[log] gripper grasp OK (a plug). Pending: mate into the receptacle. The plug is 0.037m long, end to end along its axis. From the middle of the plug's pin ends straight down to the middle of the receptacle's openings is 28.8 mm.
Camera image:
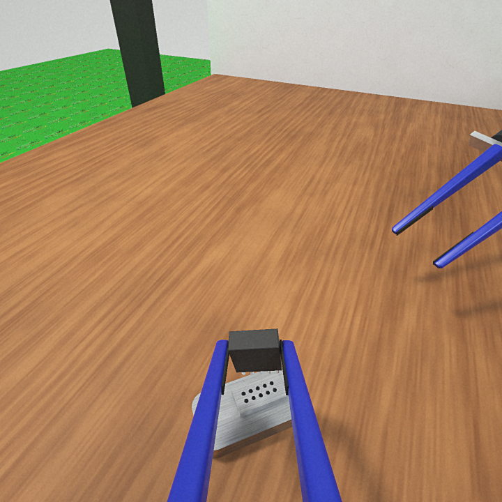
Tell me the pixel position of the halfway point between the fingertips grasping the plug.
(255, 343)

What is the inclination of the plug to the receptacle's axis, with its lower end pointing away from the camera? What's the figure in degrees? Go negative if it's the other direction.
7

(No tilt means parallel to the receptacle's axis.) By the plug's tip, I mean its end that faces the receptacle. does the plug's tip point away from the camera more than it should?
yes

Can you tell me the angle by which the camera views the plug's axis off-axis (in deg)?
24 degrees

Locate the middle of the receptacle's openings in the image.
(259, 391)

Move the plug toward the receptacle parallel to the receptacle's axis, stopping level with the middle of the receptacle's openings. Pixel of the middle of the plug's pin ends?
(259, 391)

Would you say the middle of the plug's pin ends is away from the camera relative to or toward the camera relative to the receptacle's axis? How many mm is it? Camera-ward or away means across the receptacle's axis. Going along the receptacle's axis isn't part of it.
toward, 0.2 mm

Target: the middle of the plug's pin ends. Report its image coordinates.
(260, 368)

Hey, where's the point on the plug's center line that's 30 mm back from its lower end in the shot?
(254, 345)

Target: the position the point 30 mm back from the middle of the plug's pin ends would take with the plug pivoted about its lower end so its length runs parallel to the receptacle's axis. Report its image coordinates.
(262, 339)

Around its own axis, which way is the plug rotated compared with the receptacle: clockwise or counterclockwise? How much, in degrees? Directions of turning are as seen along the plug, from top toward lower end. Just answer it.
clockwise, 22 degrees

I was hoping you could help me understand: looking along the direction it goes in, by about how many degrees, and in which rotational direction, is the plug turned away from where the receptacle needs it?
22° clockwise

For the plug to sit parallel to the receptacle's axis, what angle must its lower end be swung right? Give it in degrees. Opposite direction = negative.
-8

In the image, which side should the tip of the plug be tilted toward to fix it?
Left

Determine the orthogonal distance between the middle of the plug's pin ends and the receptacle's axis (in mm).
0.3 mm
